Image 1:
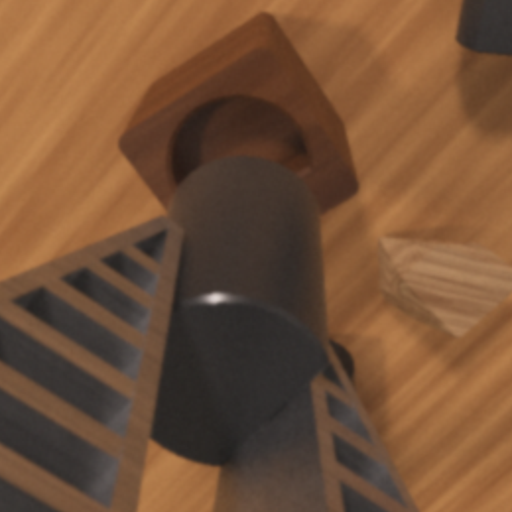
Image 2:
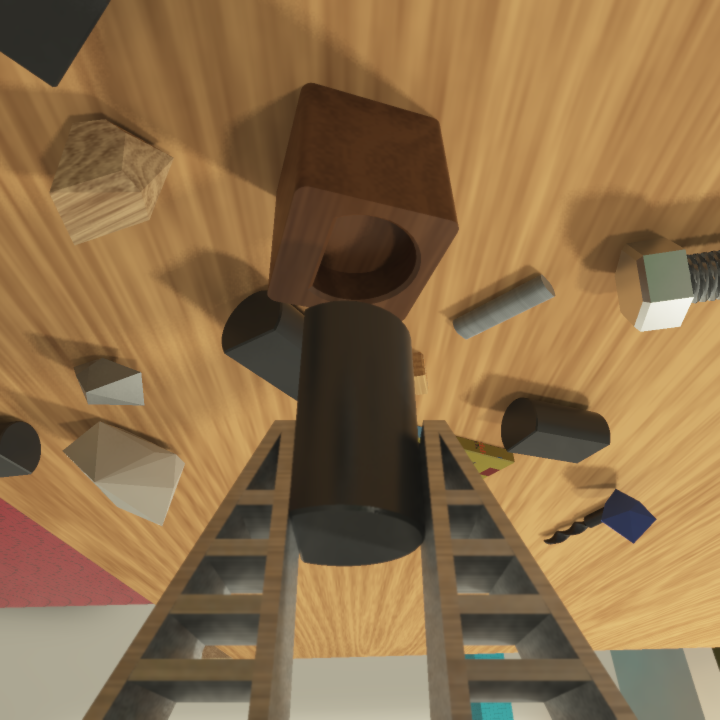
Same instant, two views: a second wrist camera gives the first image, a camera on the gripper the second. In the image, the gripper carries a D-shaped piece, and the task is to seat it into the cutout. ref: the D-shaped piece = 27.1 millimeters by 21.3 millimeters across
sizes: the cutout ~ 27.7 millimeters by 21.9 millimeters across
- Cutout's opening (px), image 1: [239, 165]
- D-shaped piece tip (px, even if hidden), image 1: [244, 225]
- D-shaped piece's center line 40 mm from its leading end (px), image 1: [226, 380]
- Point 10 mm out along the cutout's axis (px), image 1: [236, 185]
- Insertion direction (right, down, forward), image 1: [0.02, -0.33, 0.94]
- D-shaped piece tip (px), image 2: [346, 343]
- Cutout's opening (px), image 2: [357, 264]
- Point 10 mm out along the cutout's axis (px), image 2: [358, 296]
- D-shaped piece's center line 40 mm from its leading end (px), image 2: [342, 531]
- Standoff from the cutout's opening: 2.3 cm
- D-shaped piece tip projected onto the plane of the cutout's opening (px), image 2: [345, 263]
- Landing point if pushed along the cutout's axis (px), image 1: [249, 175]

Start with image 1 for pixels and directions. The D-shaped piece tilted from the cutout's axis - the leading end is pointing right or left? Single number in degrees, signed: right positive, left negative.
0

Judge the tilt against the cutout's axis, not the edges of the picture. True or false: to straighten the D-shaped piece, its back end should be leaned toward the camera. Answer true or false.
true

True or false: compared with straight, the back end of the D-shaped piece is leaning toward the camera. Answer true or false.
false

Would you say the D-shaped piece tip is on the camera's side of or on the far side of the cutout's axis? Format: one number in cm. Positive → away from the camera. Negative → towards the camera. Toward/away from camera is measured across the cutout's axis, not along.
0.2

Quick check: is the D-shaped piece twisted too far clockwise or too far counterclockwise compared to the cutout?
counterclockwise

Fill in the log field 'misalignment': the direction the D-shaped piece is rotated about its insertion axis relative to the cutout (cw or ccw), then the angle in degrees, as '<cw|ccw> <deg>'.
ccw 18

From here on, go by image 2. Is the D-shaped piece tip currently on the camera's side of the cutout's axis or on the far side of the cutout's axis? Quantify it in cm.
0.0 cm
